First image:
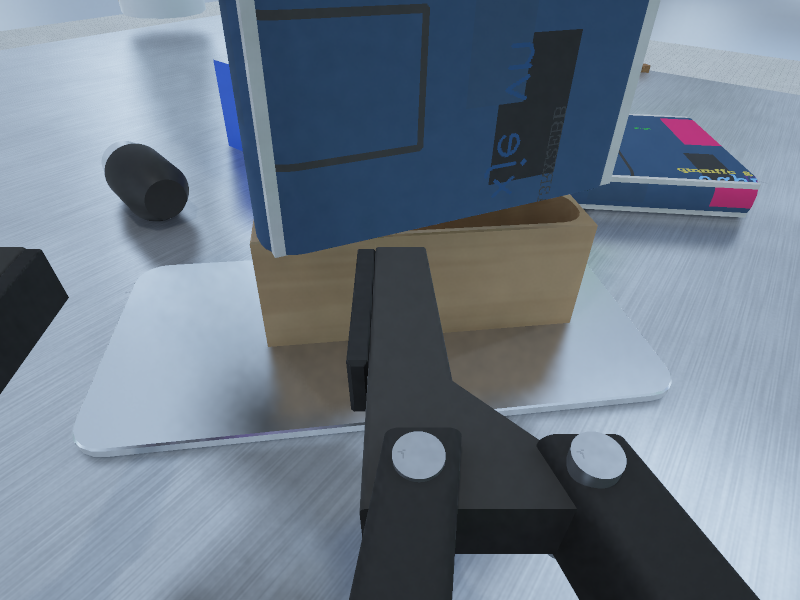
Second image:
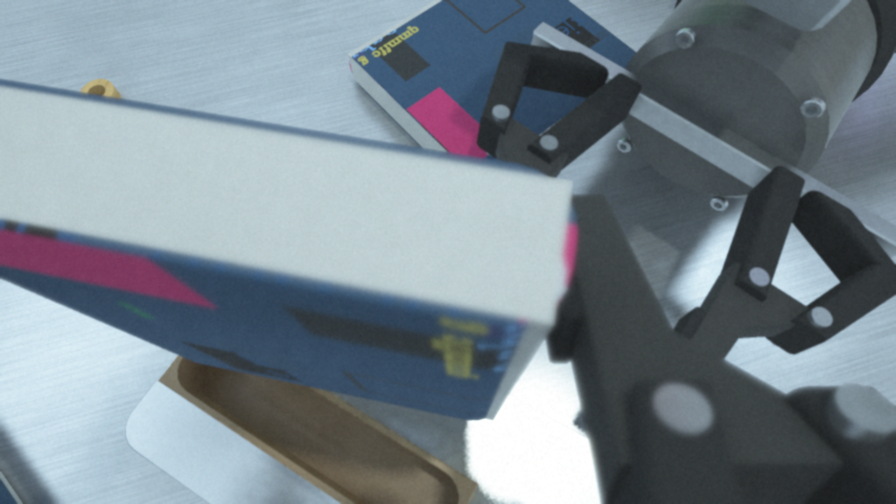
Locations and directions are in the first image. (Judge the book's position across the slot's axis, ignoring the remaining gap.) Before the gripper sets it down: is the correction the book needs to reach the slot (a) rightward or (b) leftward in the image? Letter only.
b
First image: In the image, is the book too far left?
No
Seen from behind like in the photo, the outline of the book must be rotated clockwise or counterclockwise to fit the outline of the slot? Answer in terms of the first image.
clockwise
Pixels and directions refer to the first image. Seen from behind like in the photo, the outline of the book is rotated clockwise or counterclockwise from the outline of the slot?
counterclockwise
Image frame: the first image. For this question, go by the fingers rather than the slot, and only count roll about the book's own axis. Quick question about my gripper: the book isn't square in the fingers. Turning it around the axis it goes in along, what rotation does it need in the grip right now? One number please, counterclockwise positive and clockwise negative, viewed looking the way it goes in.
12°
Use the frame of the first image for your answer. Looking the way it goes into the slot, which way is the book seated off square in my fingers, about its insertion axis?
Clockwise
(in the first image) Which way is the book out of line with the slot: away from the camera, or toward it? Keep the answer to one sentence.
It is out of line toward the camera.
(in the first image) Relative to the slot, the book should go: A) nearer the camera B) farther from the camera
B
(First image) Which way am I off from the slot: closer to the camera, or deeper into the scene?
Closer to the camera.
